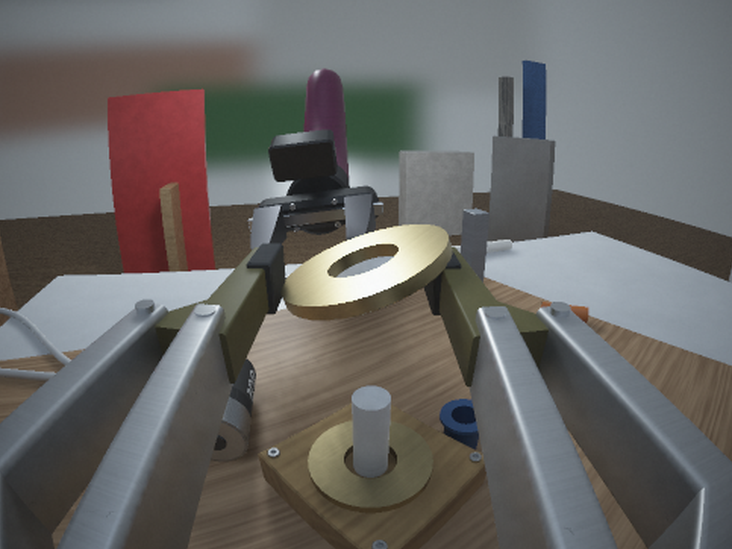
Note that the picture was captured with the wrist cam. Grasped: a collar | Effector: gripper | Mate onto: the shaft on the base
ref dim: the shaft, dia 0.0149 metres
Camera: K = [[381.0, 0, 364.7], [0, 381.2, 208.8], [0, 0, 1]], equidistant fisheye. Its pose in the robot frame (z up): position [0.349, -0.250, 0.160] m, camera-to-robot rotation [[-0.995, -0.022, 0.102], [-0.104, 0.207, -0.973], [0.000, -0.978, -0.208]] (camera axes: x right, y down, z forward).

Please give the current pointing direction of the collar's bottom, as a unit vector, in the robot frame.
[-0.32, -0.04, -0.95]

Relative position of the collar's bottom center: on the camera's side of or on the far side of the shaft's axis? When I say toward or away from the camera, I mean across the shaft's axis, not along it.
Camera's side

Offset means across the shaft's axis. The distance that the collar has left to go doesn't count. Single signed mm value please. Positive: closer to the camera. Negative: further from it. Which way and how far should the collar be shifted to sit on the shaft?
-4

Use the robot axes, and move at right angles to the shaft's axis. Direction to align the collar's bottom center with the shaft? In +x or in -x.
-x

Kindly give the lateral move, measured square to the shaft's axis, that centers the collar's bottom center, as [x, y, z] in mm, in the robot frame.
[-1.1, -4.6, 0.0]

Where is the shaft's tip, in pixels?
(371, 397)

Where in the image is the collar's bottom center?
(367, 272)

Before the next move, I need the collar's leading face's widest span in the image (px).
175

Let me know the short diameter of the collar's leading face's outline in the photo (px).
64

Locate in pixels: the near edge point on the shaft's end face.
(371, 410)

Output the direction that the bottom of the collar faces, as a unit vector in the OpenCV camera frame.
[0.32, 0.92, 0.20]

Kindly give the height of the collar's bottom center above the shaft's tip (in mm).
53

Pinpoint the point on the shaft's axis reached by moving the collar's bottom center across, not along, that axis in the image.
(372, 267)

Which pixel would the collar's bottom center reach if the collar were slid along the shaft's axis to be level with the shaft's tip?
(367, 405)
